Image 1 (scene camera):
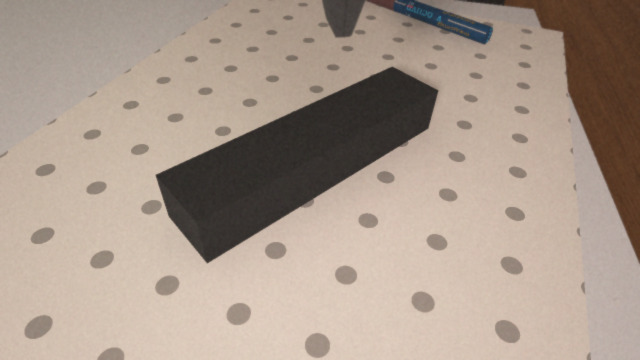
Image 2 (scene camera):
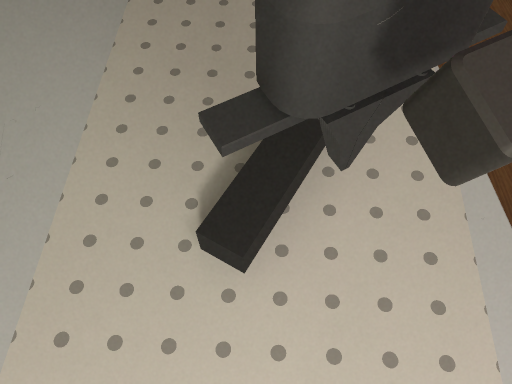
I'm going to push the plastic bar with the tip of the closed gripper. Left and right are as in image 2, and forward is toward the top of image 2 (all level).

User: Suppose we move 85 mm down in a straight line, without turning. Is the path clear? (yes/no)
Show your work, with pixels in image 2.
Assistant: Path of the gripper's tip: (338, 162) to (319, 233)
Height above the table: 118 mm to 32 mm
Nothing is in the way.
Answer: yes
